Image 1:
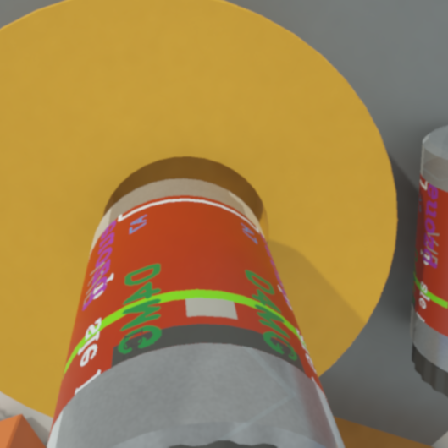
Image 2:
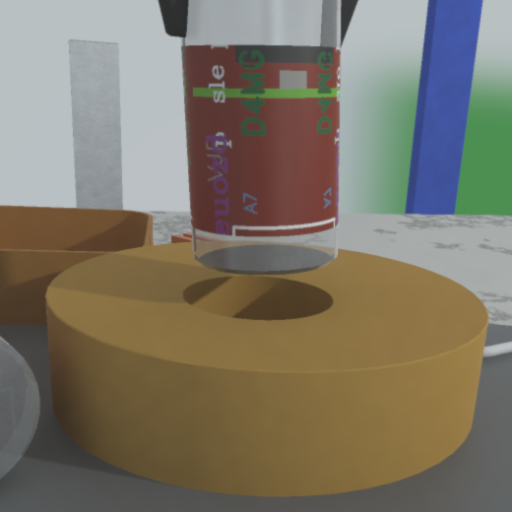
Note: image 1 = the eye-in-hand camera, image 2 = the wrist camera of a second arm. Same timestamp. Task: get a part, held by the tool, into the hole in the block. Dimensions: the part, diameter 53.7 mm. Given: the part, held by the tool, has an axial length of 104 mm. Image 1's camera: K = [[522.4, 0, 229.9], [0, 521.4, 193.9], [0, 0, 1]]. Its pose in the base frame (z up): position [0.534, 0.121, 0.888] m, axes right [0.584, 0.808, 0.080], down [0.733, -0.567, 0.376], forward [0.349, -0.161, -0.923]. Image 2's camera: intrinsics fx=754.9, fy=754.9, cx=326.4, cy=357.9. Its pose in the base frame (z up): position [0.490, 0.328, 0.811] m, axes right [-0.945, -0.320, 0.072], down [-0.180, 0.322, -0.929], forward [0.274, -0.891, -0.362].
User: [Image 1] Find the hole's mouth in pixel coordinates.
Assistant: (185, 236)

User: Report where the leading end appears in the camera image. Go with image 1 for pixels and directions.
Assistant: (179, 254)

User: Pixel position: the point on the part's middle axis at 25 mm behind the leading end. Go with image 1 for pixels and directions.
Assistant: (183, 302)

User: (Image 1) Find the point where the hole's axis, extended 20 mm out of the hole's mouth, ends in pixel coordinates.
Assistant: (186, 265)

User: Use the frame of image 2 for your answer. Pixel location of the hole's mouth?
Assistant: (258, 296)

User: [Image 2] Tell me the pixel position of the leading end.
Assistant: (265, 258)

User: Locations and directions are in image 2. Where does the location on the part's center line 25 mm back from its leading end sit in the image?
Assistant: (264, 191)

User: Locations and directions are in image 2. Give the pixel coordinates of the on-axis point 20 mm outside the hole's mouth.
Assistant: (260, 244)

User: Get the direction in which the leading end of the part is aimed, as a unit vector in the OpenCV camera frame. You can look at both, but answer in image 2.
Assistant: [-0.01, 0.93, 0.36]

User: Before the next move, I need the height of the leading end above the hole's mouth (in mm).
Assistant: 14.7

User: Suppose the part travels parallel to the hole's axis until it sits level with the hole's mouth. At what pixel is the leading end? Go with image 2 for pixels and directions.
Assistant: (264, 296)

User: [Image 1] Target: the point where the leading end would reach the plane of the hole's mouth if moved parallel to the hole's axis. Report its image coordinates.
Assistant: (180, 234)

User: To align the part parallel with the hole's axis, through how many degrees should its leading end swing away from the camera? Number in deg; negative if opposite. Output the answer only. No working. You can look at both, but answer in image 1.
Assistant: 2

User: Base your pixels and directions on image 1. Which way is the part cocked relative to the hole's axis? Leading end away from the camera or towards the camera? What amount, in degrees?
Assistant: 2° towards

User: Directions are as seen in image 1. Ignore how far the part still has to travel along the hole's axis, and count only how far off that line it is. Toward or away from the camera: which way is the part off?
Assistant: Toward the camera

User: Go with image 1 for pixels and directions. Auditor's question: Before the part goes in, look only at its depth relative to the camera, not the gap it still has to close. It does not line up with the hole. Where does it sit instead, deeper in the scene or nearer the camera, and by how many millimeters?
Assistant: Nearer the camera, 0.8 mm

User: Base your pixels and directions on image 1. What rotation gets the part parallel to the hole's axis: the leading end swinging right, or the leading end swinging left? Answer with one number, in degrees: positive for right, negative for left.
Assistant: 3

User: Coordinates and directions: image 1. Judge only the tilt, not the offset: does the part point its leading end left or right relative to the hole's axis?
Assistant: left

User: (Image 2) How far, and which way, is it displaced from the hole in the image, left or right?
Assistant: 2.1 mm right

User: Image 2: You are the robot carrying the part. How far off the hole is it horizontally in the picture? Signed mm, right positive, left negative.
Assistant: +2.1 mm
